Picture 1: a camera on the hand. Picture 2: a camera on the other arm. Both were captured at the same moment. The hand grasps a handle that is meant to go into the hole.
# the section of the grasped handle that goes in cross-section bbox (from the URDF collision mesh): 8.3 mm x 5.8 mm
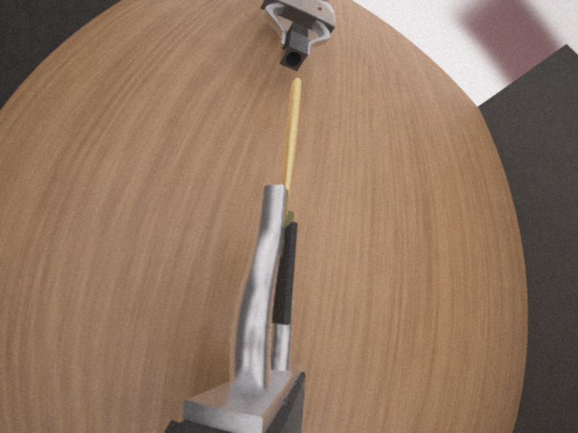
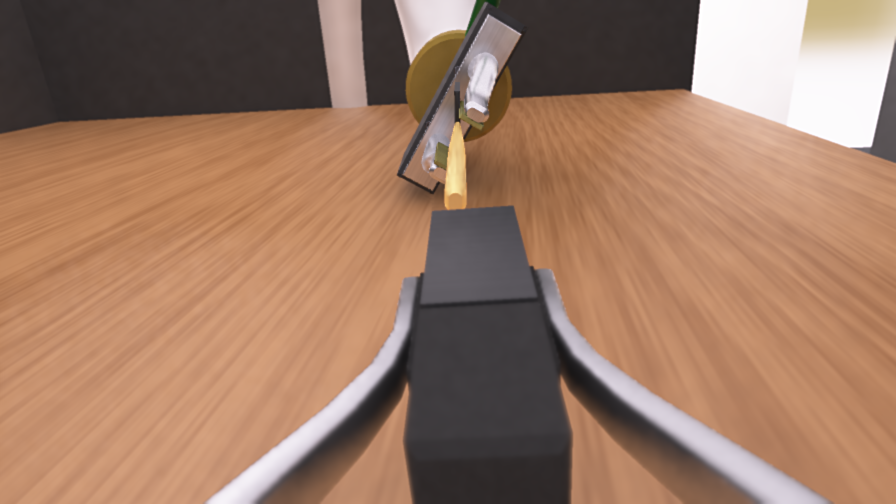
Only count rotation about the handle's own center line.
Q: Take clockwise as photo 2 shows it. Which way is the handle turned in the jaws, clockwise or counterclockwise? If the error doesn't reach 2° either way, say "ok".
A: counterclockwise

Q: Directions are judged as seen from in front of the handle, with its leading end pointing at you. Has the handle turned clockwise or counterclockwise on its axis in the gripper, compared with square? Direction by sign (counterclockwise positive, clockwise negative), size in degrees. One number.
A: 30

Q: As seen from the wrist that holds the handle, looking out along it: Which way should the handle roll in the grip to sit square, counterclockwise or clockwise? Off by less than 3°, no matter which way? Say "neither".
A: counterclockwise

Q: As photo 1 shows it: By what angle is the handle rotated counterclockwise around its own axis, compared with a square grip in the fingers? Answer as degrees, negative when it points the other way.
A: -30
